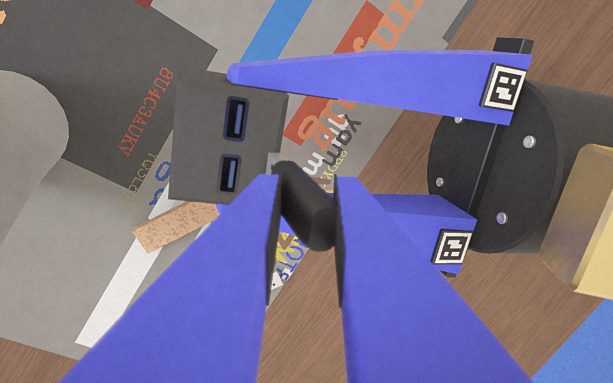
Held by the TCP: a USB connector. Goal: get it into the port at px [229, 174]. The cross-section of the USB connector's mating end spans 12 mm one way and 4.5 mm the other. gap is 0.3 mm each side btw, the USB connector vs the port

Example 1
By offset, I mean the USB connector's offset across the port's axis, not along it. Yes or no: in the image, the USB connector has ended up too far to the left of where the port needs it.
No
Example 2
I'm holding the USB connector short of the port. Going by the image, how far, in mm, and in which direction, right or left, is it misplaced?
15.0 mm, right
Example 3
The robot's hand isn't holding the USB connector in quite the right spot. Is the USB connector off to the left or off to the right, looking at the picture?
It's off to the right.
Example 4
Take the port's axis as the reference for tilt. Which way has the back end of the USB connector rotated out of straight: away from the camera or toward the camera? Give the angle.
Away from the camera, 4°
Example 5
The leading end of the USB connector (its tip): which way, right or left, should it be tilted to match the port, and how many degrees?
Right, 11°
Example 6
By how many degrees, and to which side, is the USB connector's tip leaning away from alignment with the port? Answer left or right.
11 degrees, left
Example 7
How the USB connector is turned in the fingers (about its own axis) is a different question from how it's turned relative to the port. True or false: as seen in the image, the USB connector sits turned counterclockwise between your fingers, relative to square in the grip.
False
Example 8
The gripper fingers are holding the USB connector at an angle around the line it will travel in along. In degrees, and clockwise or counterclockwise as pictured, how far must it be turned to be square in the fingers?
8 degrees, counterclockwise
